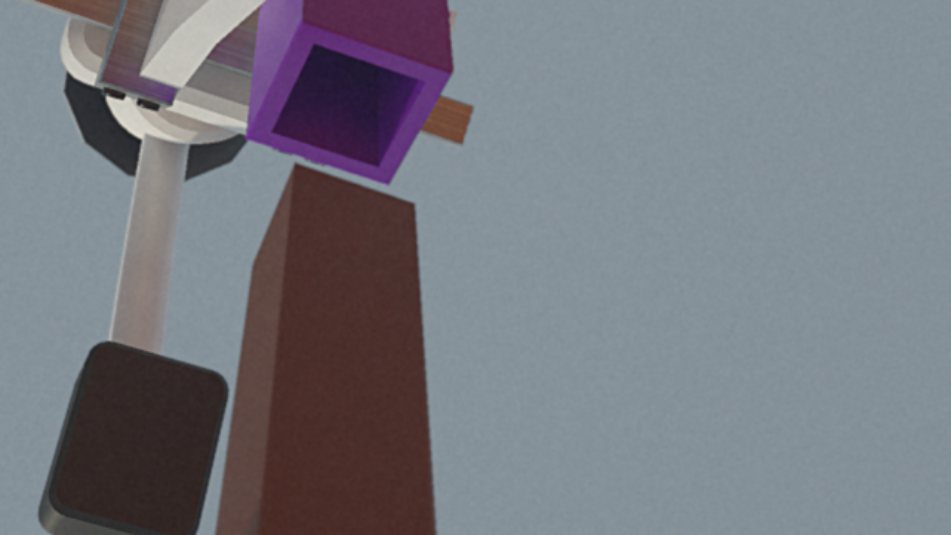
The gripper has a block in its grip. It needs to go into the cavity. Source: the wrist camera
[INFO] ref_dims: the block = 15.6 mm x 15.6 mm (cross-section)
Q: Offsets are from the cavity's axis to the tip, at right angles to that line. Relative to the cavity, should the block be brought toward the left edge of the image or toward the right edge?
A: It should be brought toward the right edge.
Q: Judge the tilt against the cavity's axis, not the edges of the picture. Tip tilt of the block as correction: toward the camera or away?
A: As correction, the tip should be tilted 11° toward the camera.
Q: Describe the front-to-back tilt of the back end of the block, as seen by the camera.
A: Leaning toward the camera
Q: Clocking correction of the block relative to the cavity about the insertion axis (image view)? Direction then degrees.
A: CW 2 deg
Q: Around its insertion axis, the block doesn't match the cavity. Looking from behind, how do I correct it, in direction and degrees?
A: Clockwise by 2°
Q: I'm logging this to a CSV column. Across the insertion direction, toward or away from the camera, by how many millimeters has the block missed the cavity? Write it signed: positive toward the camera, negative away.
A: 1
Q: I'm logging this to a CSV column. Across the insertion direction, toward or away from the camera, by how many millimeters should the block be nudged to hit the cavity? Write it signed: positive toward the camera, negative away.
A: -1
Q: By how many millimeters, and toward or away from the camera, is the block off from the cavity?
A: 1 mm toward the camera.
